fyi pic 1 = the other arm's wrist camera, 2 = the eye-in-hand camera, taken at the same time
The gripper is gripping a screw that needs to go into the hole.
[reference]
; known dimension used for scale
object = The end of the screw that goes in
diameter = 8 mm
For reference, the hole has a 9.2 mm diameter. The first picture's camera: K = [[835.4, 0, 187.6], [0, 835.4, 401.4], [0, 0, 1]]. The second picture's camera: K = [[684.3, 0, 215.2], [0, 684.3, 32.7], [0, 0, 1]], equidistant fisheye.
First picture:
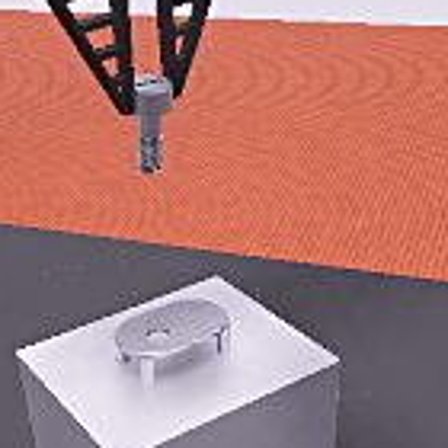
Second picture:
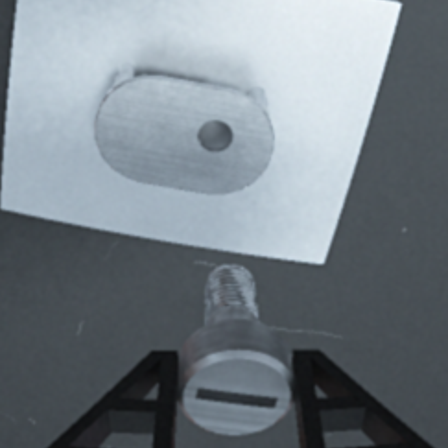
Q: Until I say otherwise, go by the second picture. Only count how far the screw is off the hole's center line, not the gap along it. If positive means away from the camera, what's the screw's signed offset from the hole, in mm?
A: -6.1 mm
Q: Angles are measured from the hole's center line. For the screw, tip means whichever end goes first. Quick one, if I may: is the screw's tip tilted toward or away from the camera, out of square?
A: Away
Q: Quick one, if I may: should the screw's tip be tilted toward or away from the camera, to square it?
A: Toward
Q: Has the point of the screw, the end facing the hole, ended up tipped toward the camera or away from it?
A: Away from it
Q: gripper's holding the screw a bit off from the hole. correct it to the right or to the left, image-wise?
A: to the left
